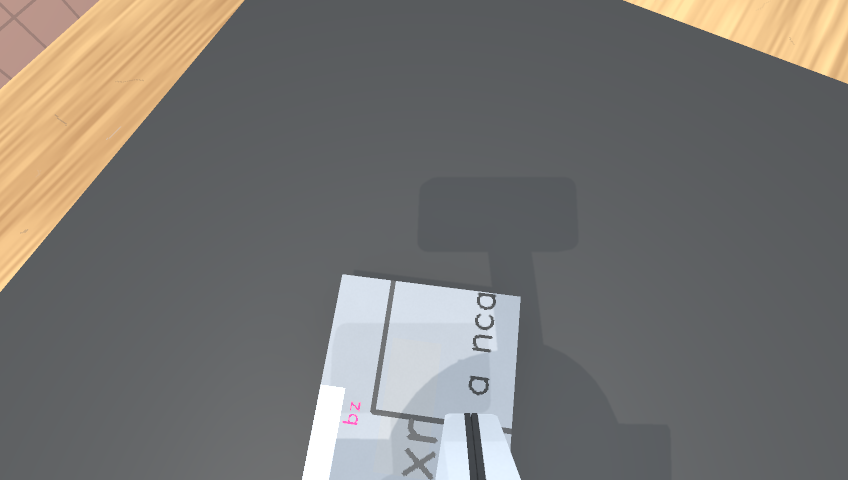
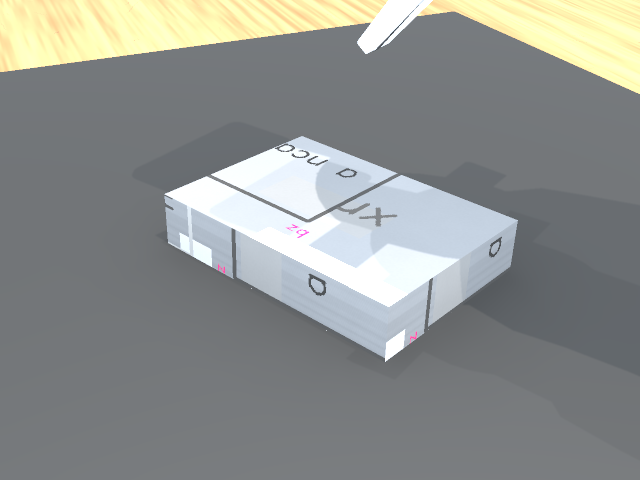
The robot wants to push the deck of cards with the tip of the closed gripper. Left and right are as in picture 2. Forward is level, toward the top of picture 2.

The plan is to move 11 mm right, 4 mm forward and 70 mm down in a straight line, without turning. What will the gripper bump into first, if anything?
The deck of cards
